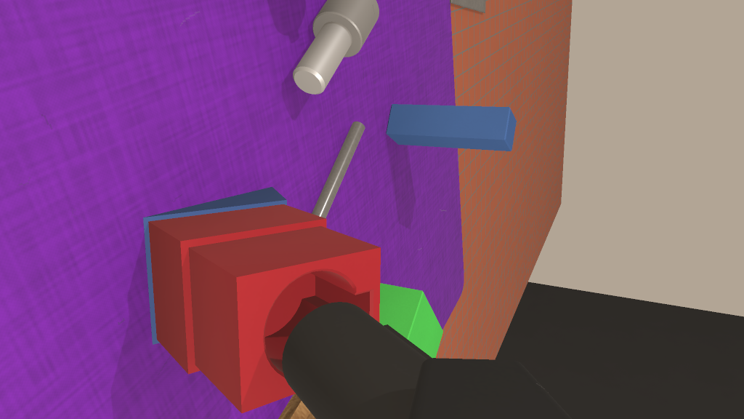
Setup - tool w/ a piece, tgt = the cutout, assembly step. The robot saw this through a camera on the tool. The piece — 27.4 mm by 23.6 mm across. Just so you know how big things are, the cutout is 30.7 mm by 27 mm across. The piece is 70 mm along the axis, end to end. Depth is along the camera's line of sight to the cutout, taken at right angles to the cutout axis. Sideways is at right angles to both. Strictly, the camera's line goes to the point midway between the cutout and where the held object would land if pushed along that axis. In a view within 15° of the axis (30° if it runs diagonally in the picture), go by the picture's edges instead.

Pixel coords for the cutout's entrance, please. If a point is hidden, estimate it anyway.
(315, 325)

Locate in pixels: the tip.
(327, 347)

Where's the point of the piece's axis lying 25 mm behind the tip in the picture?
(385, 404)

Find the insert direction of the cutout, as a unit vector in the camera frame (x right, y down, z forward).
[-0.62, -0.17, 0.77]

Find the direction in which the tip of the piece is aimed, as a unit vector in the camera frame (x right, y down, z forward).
[-0.52, -0.24, 0.82]

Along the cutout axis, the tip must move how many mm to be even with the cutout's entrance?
8.1 mm

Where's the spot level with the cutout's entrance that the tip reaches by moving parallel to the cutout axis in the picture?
(309, 335)

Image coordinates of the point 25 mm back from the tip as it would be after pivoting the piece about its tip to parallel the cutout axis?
(398, 394)

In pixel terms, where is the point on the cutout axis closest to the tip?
(334, 336)

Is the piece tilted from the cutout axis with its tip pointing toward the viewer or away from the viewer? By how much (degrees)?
Away, 3°

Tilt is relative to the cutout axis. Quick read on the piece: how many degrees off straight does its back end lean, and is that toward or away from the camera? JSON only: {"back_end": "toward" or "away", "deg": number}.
{"back_end": "toward", "deg": 3}

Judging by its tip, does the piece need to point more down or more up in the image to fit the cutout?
down

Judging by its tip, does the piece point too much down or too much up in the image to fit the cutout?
up

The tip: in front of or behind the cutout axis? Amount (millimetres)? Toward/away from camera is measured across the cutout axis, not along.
0.0 mm
